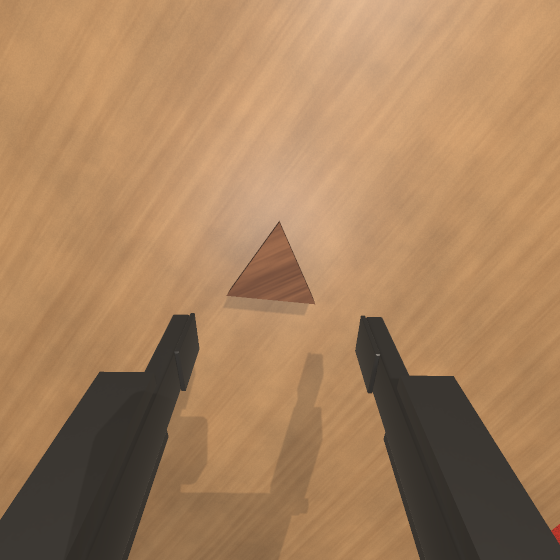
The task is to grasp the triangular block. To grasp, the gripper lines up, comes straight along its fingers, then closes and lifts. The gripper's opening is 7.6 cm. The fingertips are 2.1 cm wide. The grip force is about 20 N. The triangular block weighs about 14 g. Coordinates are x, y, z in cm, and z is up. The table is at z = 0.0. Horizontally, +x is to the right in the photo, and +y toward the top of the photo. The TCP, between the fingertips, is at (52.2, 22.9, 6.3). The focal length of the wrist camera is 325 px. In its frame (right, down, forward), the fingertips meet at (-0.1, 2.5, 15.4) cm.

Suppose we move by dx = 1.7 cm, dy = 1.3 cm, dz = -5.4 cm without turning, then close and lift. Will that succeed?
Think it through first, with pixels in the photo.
Open fingertips: (244, 277) and (365, 279)
Their height above the table: 0.9 cm
Way in: a finger hits the triangular block at (242, 297).
Answer: No.

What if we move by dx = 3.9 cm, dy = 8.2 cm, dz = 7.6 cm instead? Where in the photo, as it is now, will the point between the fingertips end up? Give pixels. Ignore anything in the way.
(481, 85)

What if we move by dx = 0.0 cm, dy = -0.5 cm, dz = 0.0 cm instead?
(277, 341)

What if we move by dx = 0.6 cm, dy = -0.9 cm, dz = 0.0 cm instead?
(290, 349)

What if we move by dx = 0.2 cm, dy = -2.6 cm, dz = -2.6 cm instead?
(281, 356)

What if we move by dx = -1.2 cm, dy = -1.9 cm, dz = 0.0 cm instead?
(253, 368)

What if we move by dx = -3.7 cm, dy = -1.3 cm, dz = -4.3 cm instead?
(217, 325)
